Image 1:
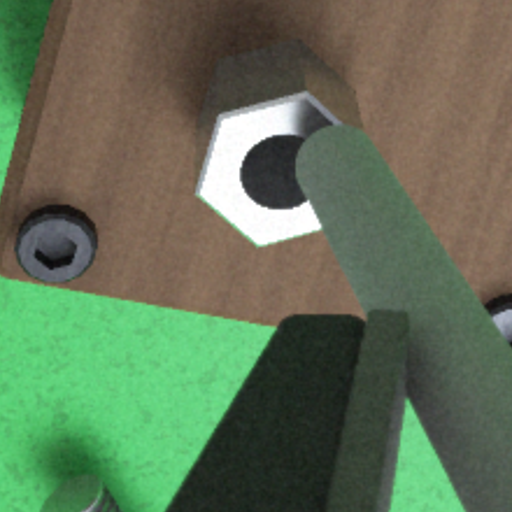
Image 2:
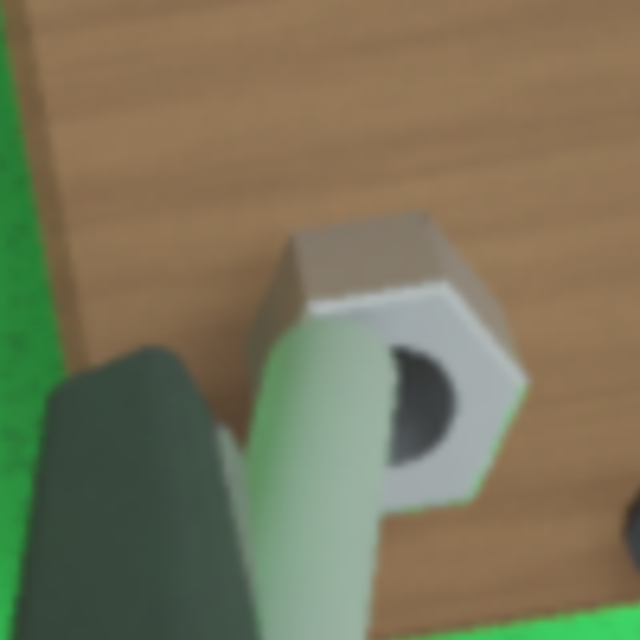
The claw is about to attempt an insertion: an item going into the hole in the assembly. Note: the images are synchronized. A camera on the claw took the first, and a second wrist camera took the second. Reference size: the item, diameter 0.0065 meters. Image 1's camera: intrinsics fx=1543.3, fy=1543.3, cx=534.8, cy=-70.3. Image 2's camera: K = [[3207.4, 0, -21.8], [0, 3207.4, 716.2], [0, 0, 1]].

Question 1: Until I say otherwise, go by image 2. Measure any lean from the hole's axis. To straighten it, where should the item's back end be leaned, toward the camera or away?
It should be leaned away from the camera.
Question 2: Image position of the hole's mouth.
[391, 406]
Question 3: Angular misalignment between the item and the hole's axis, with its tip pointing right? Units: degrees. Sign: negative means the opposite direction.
7
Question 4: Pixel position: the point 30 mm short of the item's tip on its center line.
[291, 593]
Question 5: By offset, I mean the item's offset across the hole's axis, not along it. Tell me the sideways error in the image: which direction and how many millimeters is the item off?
Left, 3 mm
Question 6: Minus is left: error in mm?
-3 mm
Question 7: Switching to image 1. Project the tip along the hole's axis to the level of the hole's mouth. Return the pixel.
[333, 147]
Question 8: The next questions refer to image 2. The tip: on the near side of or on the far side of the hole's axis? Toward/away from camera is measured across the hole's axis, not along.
Near side
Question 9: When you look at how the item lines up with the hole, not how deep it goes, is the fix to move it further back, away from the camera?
Yes
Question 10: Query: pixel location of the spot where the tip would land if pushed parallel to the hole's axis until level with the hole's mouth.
[326, 356]
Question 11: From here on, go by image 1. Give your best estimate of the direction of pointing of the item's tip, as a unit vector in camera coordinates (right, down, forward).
[-0.32, -0.21, 0.92]
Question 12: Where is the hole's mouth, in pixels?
[282, 172]
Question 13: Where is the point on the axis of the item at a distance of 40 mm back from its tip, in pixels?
[486, 418]
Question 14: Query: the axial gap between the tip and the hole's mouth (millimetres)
3 mm
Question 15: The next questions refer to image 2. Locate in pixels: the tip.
[330, 377]
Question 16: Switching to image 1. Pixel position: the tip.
[336, 164]
